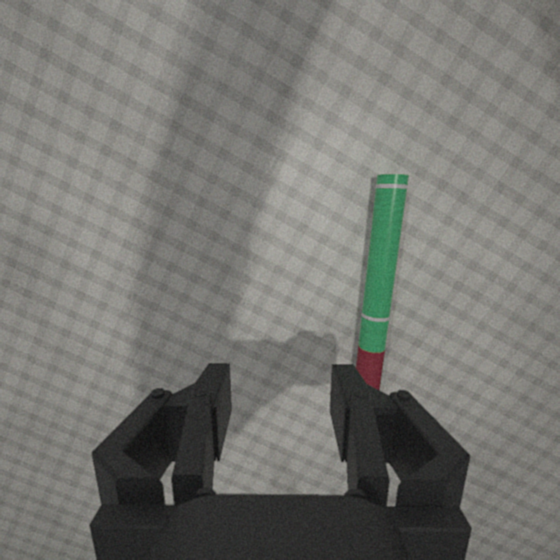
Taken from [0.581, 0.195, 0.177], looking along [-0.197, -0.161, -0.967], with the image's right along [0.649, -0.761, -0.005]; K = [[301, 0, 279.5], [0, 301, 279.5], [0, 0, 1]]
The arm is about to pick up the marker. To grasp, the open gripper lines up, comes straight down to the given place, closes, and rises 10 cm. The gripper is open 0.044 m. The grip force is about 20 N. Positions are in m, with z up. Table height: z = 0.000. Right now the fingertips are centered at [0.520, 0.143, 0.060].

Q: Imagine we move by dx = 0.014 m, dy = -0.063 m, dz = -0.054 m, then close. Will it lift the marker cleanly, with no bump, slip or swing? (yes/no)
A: yes

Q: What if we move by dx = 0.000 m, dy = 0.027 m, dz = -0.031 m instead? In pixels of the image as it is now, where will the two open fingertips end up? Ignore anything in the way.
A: [200, 322] and [283, 323]

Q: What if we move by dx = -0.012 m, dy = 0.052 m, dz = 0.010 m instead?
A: [103, 347] and [215, 347]

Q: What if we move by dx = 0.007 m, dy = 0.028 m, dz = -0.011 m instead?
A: [197, 327] and [293, 327]

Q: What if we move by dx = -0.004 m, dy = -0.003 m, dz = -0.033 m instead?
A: [240, 358] and [320, 358]

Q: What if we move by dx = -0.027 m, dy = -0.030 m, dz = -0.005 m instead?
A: [247, 452] and [336, 453]

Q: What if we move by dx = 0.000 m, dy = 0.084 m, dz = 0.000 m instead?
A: [65, 266] and [175, 267]

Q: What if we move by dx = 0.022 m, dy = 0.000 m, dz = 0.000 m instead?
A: [263, 352] and [365, 353]

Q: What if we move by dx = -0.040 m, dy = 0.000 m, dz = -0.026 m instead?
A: [194, 407] and [273, 407]
